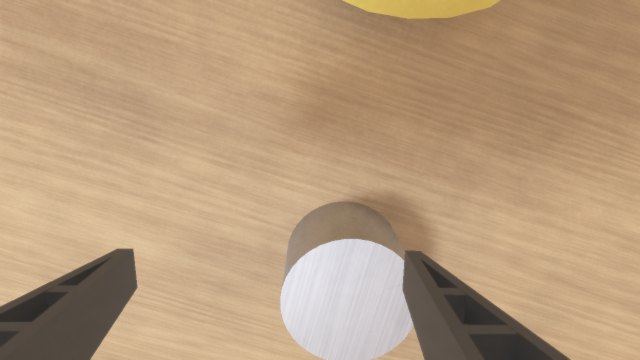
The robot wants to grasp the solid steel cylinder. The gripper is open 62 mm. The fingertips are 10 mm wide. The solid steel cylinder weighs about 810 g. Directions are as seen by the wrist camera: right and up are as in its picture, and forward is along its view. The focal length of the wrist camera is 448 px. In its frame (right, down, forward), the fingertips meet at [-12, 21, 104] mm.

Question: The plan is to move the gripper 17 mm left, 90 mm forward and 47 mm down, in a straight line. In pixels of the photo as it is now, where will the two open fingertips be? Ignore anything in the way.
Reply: [182, 334] and [325, 335]

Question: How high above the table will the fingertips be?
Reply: 31 mm

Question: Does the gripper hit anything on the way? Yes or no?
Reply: Yes

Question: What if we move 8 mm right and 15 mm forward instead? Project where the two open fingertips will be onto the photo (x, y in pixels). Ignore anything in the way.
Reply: [187, 257] and [422, 259]

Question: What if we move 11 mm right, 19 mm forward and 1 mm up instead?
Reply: [205, 252] and [431, 254]
